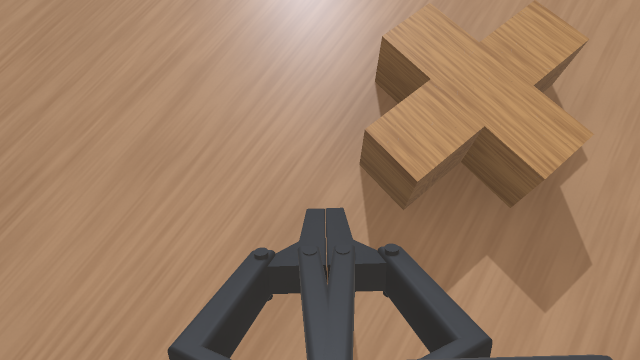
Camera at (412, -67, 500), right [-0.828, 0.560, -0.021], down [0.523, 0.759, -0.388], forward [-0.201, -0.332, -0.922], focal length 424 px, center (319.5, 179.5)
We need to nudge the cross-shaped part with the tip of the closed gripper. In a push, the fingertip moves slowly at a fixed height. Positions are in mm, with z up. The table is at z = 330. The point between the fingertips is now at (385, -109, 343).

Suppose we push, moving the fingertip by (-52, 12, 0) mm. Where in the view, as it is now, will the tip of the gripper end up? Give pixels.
(450, 173)

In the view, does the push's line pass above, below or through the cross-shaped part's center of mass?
Below it

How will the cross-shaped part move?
It slides, and turns counterclockwise by about 15° (seen from above).
